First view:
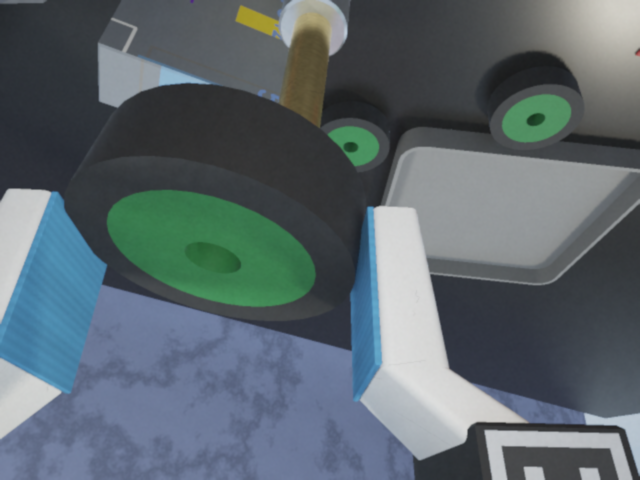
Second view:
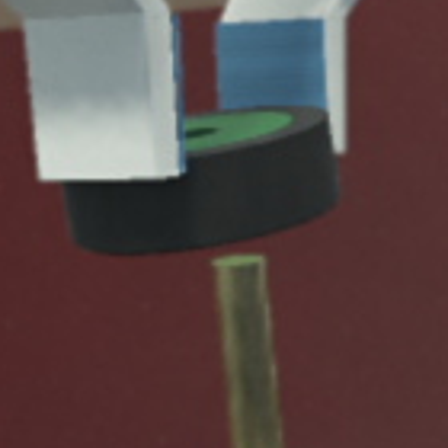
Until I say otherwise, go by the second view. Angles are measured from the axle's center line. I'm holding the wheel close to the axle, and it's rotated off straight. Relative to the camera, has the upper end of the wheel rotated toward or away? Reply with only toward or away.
toward
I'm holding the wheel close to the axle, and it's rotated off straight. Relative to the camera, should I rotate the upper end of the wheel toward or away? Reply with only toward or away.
away
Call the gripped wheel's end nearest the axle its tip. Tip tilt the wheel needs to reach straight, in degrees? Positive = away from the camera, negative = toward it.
-3°
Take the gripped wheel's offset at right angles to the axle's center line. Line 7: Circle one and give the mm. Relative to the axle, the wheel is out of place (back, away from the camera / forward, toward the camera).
Forward, toward the camera, 7.4 mm
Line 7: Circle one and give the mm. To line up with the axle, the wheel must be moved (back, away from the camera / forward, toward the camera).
Back, away from the camera, 7.4 mm
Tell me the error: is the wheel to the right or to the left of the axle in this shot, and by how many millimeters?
To the left, 4.4 millimeters
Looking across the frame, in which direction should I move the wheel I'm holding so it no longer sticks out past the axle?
To the right.
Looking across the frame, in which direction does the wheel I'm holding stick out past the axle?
To the left.
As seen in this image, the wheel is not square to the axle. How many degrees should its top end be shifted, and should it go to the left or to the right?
3 degrees, to the right
